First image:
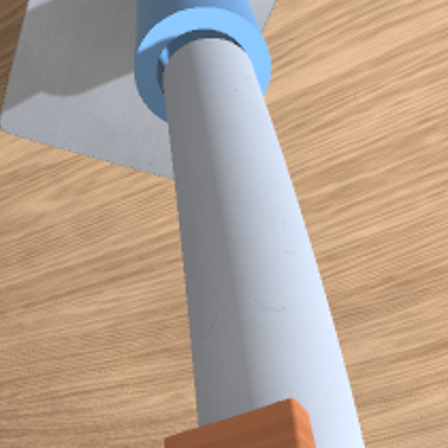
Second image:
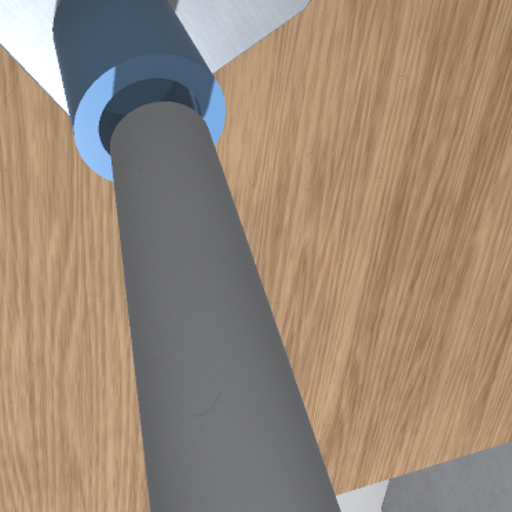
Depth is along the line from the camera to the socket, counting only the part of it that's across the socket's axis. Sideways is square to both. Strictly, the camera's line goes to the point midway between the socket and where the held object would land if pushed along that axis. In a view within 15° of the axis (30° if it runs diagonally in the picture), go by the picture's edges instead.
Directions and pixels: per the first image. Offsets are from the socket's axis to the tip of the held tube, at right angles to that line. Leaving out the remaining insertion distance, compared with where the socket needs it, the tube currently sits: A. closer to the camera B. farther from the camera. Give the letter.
A

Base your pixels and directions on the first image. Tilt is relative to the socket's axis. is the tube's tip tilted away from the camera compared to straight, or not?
no

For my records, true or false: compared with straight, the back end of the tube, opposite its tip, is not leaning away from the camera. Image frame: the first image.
False

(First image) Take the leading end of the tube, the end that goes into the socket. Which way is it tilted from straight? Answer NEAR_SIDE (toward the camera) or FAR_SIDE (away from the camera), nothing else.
NEAR_SIDE

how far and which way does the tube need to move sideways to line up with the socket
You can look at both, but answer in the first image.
1 mm left
